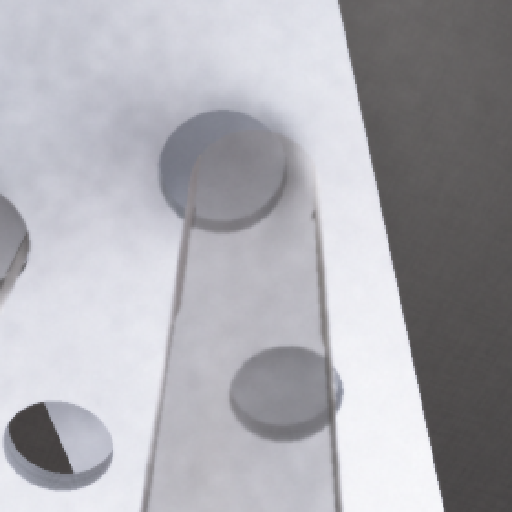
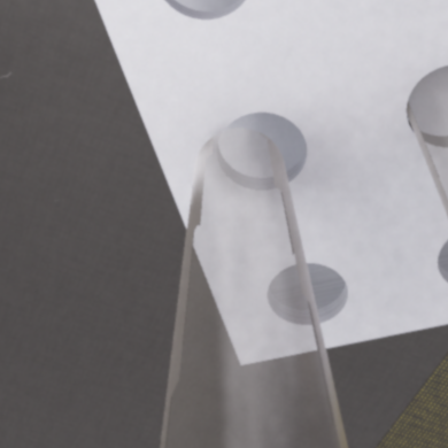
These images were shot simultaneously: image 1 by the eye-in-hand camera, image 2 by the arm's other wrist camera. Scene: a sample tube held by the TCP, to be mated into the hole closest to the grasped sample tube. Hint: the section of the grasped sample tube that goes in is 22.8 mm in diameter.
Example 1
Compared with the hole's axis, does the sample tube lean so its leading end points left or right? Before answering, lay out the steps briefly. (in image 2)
Leading end at (239, 169)
50 mm back along its center line: (244, 269)
If it were straight, that would be at (231, 311)
The difference has a component of 12.2 px right
At about 5.38 px/mm, that's 12.2 / 5.38 = 2.3 mm
Its rear end leans asin(2.3 / 50) = 3° that way, so its leading end points left
Answer: left

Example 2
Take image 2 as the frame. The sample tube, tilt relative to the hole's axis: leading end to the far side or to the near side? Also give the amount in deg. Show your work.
Leading end at (239, 169)
50 mm back along its center line: (244, 269)
If it were straight, that would be at (231, 311)
The difference has a component of 38.9 px to the near side
At about 4.16 px/mm, that's 38.9 / 4.16 = 9.4 mm
Its rear end leans asin(9.4 / 50) = 11° that way, so its leading end points to the far side
Answer: far side, 11°

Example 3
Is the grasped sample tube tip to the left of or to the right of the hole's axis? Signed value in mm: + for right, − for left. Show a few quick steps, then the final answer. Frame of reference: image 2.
Leading end at (239, 169), hole at (262, 152)
Gap along the axis ≈ 7.7 mm
Pushed straight in, it lands at (240, 154)
Its miss has a component of 21.4 px left
Scale that way ≈ 3.82 px/mm
Offset = 21.4 / 3.82 = 5.6 mm
Answer: -5.6

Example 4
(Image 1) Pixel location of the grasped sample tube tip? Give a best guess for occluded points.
(254, 185)

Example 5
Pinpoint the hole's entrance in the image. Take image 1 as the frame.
(222, 173)

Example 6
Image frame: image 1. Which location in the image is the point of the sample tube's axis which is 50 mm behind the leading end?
(246, 381)

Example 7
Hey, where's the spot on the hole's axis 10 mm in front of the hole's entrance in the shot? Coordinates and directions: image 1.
(222, 193)

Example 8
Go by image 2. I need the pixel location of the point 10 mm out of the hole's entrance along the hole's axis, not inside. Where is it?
(261, 172)

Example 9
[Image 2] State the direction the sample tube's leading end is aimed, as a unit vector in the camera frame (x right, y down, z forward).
[-0.05, -0.27, 0.96]

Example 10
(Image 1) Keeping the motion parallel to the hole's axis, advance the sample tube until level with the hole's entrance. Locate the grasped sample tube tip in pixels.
(253, 170)
